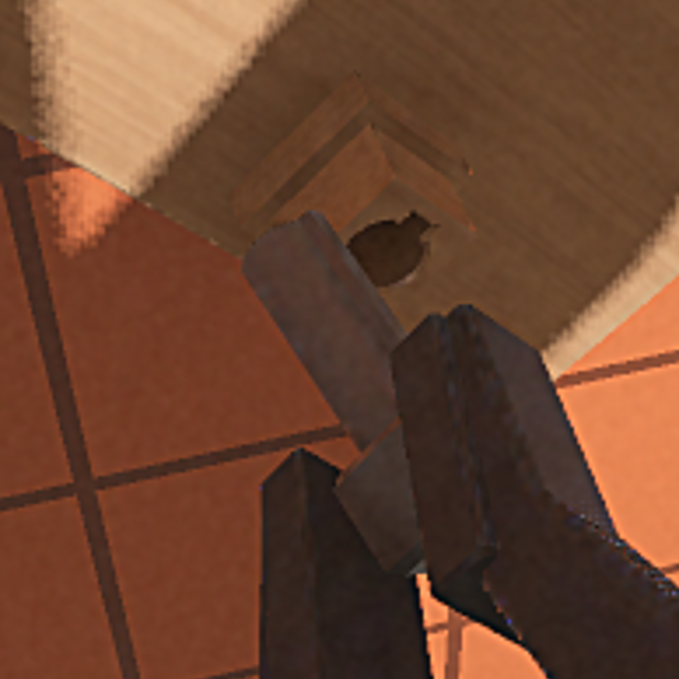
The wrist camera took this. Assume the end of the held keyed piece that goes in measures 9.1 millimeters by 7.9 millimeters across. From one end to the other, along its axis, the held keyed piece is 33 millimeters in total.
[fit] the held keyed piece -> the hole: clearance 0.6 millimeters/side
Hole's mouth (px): [384, 257]
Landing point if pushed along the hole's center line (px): [257, 194]
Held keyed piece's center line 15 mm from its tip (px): [362, 374]
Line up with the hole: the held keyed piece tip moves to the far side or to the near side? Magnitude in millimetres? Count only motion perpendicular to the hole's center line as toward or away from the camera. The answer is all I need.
14.0 mm to the far side
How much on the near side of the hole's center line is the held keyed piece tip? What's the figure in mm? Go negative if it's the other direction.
14.0
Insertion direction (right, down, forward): [-0.21, -0.72, 0.66]
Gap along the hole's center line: 8.2 mm
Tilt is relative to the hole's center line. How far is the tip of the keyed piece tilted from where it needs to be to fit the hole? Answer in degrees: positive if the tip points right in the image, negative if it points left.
-11°
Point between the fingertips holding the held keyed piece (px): [397, 434]
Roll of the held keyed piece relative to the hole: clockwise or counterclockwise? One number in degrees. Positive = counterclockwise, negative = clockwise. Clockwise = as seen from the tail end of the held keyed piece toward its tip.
5
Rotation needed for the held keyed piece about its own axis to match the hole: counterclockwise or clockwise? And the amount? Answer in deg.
5° clockwise
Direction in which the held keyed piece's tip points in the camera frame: [-0.47, -0.78, 0.42]
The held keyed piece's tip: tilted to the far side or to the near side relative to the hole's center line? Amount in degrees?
17° to the near side
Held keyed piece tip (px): [278, 249]
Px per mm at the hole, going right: 9.9
